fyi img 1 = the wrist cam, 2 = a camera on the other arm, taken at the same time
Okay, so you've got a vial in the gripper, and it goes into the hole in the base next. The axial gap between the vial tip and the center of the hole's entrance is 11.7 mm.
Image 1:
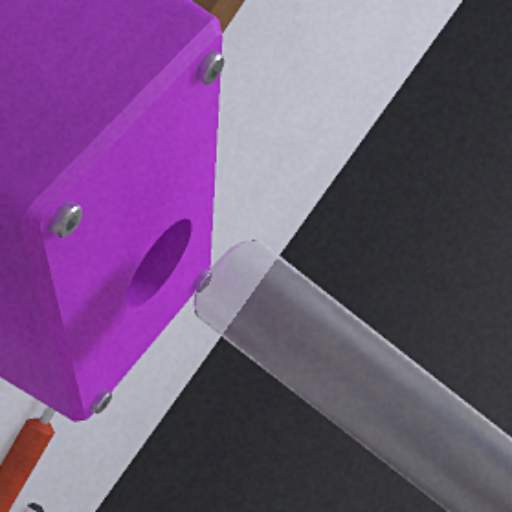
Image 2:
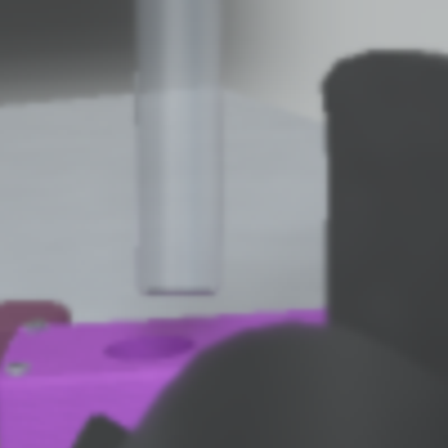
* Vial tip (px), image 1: (225, 276)
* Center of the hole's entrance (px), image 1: (159, 263)
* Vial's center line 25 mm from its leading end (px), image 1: (337, 364)
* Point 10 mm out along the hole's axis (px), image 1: (209, 295)
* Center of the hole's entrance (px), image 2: (149, 347)
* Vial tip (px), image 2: (178, 292)
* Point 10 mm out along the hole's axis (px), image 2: (145, 300)
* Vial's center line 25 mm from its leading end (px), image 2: (178, 168)
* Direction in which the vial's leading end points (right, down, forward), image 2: [0.00, 1.00, 0.06]
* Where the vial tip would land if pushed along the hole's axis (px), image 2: (182, 348)
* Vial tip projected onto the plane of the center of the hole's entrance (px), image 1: (165, 237)
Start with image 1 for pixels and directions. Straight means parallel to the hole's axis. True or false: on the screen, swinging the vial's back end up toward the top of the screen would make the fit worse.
False
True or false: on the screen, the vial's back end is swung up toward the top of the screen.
False
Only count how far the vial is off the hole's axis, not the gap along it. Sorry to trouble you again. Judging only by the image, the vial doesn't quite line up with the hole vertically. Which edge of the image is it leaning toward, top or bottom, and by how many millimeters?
Top, 4 mm
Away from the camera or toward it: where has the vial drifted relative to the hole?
Toward it
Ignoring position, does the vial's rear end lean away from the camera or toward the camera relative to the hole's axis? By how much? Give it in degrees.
6.4° toward
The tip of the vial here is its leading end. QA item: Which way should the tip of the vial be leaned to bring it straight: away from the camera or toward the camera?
The tip should be leaned 6.4° toward the camera.
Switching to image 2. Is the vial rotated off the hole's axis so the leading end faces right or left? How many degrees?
4.1° left
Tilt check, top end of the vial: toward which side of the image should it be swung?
Left
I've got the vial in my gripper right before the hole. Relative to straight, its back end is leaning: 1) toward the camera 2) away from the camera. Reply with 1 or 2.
2
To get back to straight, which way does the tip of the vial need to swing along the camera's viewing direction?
Away from the camera
